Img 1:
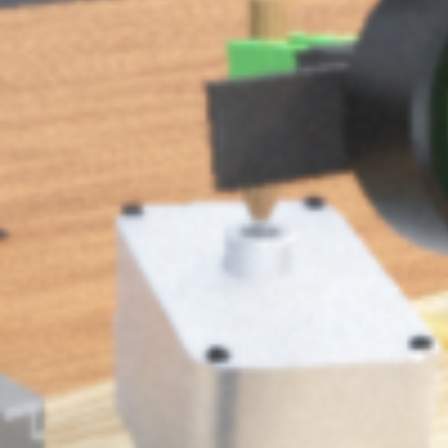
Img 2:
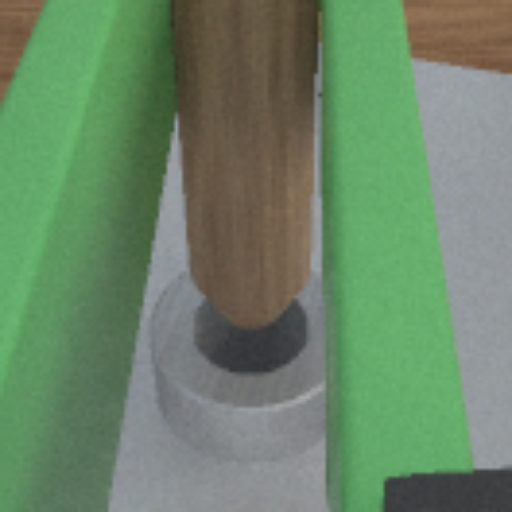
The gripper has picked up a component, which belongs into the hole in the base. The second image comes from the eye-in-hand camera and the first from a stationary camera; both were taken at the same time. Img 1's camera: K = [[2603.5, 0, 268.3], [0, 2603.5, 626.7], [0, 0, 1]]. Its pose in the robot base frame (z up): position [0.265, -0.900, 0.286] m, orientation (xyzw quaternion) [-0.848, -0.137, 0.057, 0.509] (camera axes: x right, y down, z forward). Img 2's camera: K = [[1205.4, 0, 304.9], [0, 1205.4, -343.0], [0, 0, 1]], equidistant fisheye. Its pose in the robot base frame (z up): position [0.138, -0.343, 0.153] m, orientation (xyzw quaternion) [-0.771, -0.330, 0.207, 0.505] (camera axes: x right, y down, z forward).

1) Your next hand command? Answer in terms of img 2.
It's lined up and straight, so slide it straight in.
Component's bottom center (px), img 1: (259, 218)
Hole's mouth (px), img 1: (258, 231)
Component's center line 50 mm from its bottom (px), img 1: (268, 21)
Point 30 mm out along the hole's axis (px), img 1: (263, 115)
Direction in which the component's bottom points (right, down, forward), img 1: [-0.04, 0.88, 0.47]
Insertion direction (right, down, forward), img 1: [-0.04, 0.88, 0.47]
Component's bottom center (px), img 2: (250, 305)
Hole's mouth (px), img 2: (250, 327)
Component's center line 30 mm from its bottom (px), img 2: (245, 56)
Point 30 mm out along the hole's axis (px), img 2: (243, 91)
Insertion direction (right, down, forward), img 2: [-0.01, 0.91, 0.41]
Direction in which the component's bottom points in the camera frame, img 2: [-0.02, 0.91, 0.41]
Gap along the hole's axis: 3.4 mm
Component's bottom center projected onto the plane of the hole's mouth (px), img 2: (251, 327)
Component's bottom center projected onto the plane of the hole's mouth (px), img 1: (259, 231)
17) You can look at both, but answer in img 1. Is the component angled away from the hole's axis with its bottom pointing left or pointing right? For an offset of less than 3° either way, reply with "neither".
neither
